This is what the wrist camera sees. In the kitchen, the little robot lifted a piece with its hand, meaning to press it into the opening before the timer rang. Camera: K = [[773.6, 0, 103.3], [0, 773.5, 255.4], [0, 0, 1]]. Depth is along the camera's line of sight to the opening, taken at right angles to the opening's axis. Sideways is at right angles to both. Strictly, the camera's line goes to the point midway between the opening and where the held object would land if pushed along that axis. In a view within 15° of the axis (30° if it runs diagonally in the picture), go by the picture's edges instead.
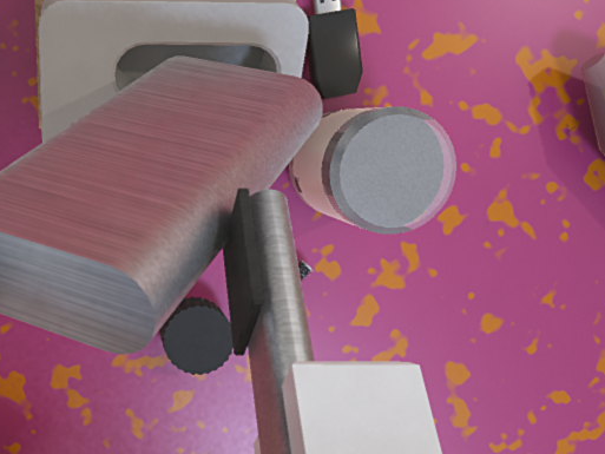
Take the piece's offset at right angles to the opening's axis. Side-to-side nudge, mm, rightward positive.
-7.1 mm

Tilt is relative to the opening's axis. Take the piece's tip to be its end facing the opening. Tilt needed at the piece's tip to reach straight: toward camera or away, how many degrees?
Toward, 13°

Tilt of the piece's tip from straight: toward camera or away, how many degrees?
Away, 13°

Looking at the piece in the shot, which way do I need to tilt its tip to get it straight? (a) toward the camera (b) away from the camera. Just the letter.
a

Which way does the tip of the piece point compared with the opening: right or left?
Right

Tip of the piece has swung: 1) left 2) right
2

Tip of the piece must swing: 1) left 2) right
1
